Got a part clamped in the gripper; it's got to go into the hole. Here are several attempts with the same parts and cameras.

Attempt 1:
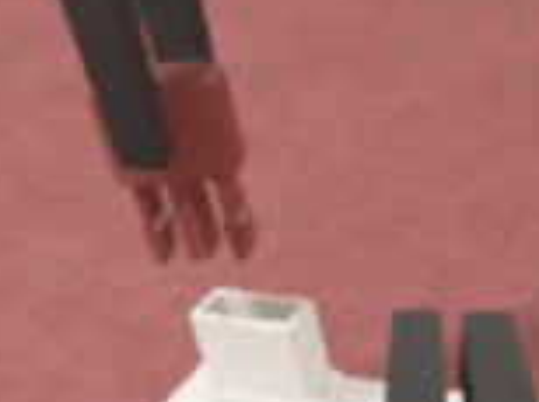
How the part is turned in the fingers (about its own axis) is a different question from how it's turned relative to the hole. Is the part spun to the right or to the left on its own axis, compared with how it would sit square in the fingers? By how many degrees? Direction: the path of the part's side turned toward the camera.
Right, 13°
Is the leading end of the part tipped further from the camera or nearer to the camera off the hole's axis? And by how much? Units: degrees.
Further, 2°
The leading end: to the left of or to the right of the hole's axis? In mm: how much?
Left, 5.6 mm
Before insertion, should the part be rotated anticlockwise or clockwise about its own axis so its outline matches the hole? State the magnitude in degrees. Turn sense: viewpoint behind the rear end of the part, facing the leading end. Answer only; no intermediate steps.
Clockwise, 13°
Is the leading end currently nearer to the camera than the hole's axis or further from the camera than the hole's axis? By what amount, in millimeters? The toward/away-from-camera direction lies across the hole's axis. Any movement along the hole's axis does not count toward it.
Nearer, 2.8 mm
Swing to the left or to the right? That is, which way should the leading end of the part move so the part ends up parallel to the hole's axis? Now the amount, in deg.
Left, 1°
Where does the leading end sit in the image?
(206, 253)
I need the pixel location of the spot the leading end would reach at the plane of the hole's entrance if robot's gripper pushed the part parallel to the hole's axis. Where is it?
(226, 322)

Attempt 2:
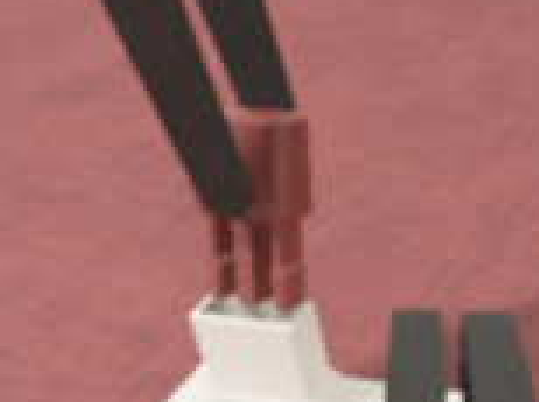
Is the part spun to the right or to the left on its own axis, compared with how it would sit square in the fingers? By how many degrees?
Left, 7°
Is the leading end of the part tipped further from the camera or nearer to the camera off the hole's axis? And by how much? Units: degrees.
Nearer, 14°
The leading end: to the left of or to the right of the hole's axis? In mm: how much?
Right, 1.8 mm
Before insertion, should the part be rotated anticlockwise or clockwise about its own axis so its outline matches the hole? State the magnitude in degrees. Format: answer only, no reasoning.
Anticlockwise, 8°
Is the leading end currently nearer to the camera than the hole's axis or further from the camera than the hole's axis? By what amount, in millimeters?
Nearer, 1.6 mm
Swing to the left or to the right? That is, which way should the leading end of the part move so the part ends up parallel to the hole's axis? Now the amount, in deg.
Right, 10°
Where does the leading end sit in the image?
(258, 301)
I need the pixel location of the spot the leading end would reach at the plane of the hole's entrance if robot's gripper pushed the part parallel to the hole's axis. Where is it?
(260, 309)

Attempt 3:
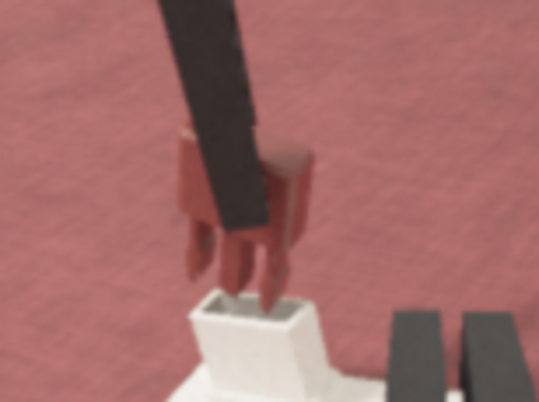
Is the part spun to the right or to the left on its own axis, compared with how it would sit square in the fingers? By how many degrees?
Left, 30°
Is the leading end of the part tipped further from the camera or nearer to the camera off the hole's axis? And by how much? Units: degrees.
Further, 17°
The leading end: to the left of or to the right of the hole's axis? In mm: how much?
Left, 1.9 mm
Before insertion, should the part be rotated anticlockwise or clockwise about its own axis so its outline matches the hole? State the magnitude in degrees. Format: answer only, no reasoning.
Clockwise, 1°
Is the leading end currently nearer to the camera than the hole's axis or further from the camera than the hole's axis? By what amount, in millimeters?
Further, 3.5 mm
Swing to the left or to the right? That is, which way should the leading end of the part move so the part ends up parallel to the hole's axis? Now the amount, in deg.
Right, 14°
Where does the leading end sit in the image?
(236, 286)
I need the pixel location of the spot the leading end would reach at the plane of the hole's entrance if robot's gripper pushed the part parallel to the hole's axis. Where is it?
(240, 301)

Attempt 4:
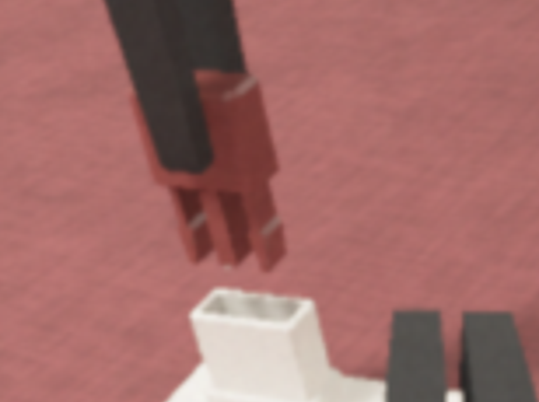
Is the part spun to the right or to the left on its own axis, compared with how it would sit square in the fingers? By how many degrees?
0°
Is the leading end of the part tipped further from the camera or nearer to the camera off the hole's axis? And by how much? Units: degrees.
0°
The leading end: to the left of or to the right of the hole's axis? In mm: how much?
0.0 mm
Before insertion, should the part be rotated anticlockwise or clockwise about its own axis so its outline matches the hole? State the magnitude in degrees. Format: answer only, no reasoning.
0°
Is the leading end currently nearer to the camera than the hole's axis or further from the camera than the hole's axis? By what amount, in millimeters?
0.0 mm
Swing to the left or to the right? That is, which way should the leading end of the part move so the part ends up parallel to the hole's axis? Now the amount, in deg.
0°
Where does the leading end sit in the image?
(238, 258)
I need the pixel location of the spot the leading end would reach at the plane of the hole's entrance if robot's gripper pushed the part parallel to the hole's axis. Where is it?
(251, 307)

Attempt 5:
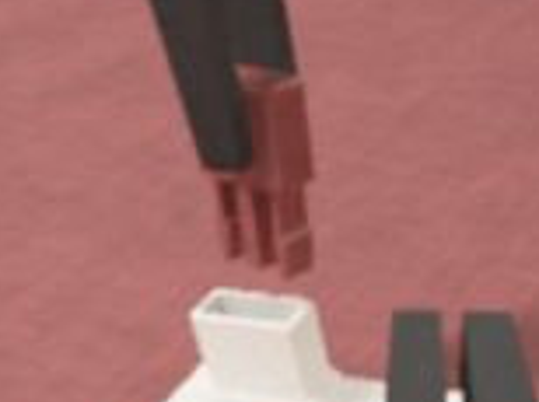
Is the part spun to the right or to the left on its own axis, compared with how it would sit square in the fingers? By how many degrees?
Left, 16°
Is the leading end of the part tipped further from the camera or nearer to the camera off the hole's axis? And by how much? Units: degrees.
Nearer, 6°
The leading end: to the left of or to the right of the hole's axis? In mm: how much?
Right, 5.5 mm
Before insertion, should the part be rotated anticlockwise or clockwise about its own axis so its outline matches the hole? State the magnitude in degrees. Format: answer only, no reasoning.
Anticlockwise, 16°
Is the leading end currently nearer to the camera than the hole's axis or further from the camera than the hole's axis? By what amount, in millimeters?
Nearer, 3.9 mm
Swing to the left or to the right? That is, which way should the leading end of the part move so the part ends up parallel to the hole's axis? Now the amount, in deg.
Right, 6°
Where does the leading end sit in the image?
(268, 263)
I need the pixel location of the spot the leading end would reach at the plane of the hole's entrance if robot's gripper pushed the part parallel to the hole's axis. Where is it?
(280, 310)

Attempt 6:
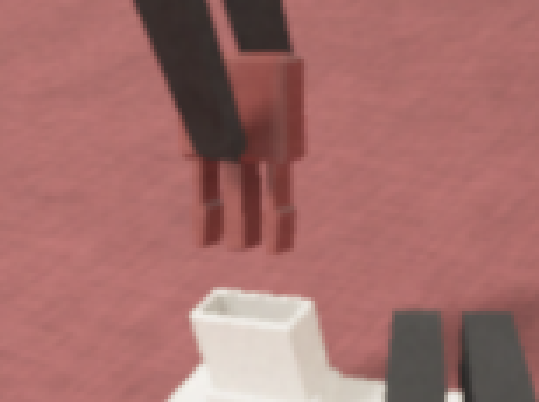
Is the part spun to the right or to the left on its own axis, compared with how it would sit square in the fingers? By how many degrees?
Right, 1°
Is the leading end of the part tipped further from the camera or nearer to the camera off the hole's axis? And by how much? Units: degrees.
Nearer, 17°
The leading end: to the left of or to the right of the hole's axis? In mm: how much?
Right, 1.7 mm
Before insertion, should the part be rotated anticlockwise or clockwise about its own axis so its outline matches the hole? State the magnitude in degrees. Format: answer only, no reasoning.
Clockwise, 1°
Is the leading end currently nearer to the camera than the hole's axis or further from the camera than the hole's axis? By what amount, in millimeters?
Further, 1.5 mm
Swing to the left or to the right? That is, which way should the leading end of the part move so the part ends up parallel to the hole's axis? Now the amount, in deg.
Right, 13°
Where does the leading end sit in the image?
(244, 248)
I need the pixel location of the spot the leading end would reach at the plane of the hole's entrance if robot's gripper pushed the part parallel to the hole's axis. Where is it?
(258, 302)

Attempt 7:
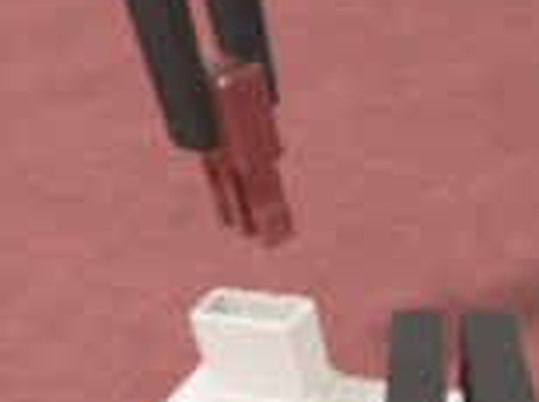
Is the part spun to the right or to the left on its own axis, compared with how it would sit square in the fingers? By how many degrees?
Left, 14°
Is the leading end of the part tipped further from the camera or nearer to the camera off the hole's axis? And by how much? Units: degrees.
Nearer, 1°
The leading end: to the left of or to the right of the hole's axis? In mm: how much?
Right, 5.2 mm
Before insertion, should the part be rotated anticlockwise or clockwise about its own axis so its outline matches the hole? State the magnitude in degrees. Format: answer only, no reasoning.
Anticlockwise, 25°
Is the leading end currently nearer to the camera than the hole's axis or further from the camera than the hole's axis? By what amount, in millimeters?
Further, 14.5 mm
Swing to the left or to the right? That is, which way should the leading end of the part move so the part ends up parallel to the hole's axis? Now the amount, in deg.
Left, 2°
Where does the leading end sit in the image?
(257, 231)
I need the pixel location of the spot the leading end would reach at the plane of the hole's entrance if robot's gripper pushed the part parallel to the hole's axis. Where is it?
(267, 268)

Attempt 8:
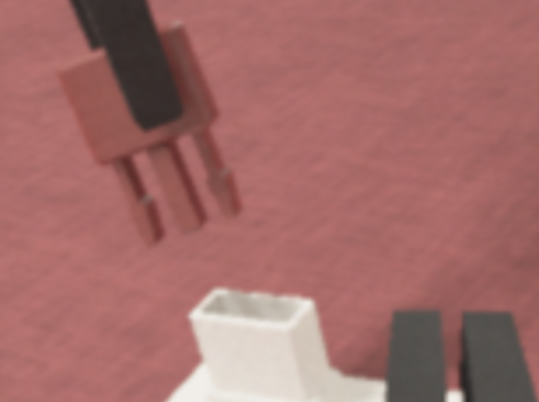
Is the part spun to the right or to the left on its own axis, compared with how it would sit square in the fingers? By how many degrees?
Left, 25°
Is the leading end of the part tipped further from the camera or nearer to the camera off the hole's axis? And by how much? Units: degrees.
Nearer, 17°
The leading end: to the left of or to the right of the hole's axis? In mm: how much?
Left, 6.4 mm
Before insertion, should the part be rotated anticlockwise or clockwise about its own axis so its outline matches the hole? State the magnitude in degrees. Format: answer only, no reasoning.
Clockwise, 25°
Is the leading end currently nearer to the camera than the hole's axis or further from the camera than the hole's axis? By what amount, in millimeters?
Further, 1.7 mm
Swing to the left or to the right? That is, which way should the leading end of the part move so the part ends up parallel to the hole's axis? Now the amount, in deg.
Left, 7°
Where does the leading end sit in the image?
(195, 227)
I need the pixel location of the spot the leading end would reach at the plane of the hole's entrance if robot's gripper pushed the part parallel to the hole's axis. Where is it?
(219, 312)
